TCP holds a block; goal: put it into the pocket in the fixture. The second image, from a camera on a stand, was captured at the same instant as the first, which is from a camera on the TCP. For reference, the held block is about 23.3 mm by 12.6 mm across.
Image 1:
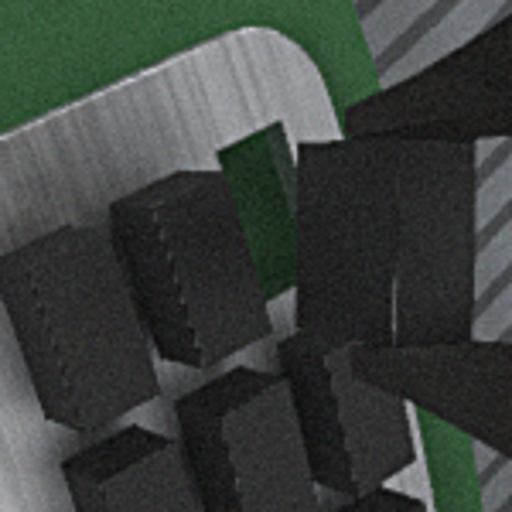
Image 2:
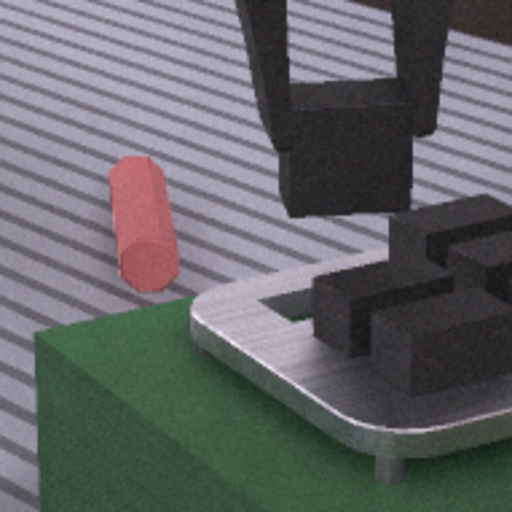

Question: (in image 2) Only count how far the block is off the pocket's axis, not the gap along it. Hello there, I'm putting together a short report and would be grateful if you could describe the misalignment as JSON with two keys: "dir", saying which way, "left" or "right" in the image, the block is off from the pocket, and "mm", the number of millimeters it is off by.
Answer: {"dir": "right", "mm": 3.4}

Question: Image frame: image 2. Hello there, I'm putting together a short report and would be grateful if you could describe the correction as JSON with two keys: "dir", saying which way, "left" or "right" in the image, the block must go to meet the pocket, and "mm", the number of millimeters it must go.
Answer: {"dir": "left", "mm": 3.4}

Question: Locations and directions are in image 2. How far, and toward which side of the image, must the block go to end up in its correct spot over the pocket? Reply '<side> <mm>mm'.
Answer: left 3.4mm

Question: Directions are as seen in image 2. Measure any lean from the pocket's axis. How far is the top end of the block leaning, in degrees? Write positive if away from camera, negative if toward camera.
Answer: -4°

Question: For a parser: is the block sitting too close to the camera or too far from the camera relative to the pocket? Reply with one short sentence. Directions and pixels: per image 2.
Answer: It is too close to the camera.

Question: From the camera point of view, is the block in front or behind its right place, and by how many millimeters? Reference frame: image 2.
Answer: In front, 5.1 mm

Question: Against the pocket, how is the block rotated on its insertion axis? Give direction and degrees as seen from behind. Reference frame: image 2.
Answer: Clockwise 22°

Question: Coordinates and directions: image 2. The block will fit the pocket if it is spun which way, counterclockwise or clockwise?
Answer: counterclockwise
